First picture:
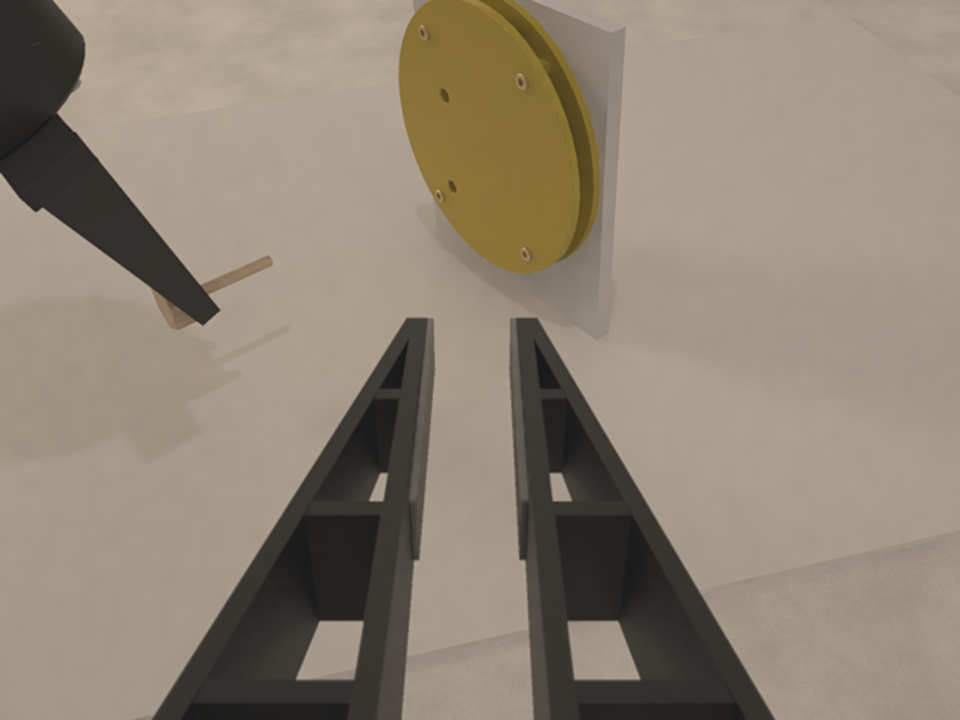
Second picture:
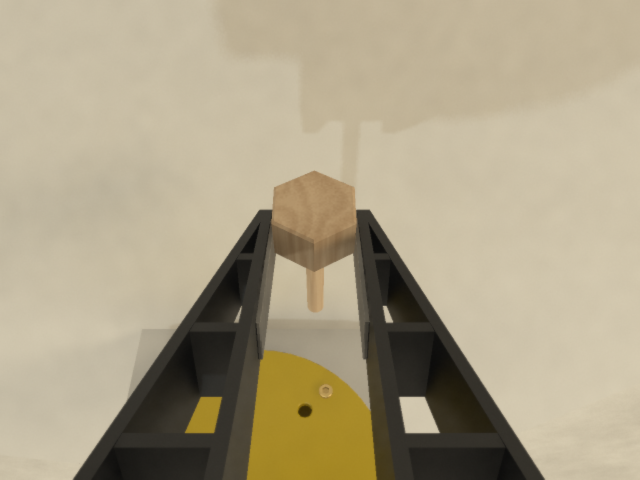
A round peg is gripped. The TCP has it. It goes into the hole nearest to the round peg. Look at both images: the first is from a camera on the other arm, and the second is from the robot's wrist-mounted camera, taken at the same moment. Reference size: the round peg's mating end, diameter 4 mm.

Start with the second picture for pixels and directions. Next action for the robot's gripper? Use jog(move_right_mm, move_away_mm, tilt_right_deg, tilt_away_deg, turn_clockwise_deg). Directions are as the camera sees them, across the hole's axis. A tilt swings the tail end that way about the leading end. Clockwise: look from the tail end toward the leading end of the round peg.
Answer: jog(-4.3, 0.5, 0, 0, 0)
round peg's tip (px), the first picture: (270, 260)
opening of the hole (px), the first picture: (452, 187)
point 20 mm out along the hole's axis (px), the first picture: (408, 206)
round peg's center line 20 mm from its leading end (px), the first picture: (218, 283)
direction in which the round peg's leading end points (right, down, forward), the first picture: [0.79, -0.45, 0.42]
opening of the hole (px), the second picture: (304, 409)
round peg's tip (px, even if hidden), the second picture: (315, 306)
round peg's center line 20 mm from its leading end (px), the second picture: (314, 261)
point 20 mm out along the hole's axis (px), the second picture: (303, 388)
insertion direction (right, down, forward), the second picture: [0.00, 0.60, 0.80]
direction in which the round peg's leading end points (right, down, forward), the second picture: [0.00, 0.60, 0.80]
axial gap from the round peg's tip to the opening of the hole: 75 mm
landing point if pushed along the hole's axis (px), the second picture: (316, 410)
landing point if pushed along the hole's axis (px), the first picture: (445, 182)
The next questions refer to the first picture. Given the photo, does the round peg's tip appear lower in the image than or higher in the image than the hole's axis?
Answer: higher
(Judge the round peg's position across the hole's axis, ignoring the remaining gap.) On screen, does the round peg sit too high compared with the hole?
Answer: Yes
